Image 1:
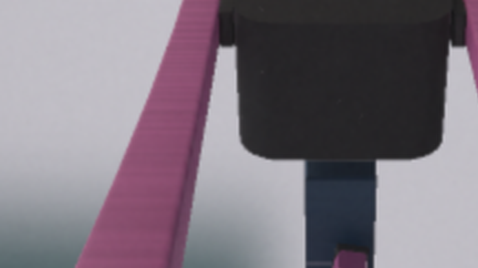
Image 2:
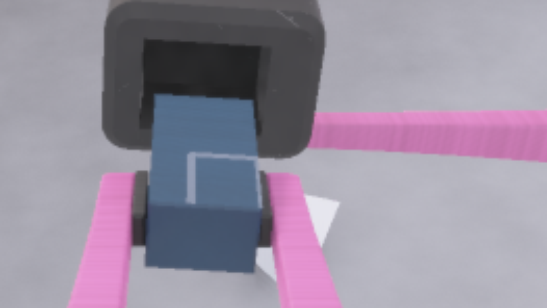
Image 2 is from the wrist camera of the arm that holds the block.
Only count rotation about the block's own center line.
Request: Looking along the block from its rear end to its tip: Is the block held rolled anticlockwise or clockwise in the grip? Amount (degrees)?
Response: 3.5° clockwise
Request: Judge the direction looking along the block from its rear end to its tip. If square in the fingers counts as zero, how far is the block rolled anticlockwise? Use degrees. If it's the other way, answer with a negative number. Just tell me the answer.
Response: -3.5
